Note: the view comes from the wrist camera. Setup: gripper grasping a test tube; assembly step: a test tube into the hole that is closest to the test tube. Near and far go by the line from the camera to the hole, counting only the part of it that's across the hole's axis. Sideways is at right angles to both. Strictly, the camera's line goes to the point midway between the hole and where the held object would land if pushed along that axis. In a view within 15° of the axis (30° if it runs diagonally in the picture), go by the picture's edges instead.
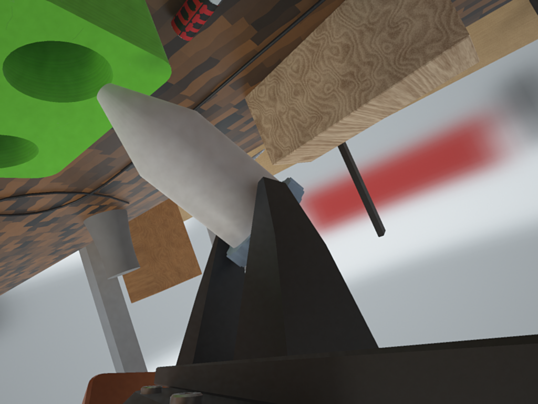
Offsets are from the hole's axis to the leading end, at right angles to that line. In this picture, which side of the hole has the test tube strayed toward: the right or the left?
It has strayed toward the right.

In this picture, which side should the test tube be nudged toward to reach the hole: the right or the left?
It should be nudged toward the left.

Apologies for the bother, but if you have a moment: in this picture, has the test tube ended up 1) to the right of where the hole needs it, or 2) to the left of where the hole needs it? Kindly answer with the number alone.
1

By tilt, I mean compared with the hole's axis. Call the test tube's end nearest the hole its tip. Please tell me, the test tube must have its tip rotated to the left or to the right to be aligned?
To the right.

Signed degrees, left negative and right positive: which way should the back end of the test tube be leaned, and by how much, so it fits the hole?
-32°
